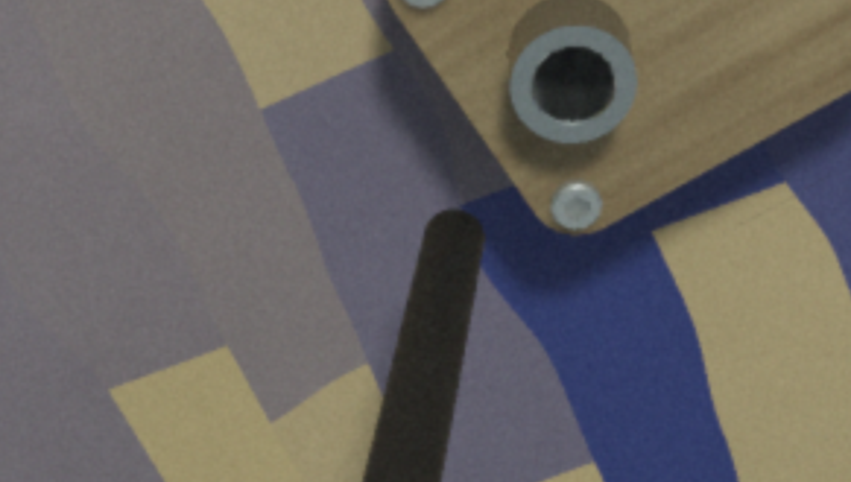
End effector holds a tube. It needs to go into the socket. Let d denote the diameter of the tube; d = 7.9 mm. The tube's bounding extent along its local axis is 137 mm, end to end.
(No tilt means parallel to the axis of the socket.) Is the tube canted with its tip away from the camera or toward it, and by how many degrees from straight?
Tip away from the camera, 5°
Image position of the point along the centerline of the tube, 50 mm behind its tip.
(412, 430)
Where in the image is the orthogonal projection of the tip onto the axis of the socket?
(575, 102)
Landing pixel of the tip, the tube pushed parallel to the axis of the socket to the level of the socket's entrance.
(454, 218)
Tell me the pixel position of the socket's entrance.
(573, 85)
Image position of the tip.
(454, 237)
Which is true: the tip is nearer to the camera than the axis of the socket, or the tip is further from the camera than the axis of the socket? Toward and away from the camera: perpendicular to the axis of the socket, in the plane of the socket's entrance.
further
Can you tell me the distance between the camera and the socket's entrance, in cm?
24.3 cm
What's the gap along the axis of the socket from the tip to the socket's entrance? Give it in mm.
5.1 mm
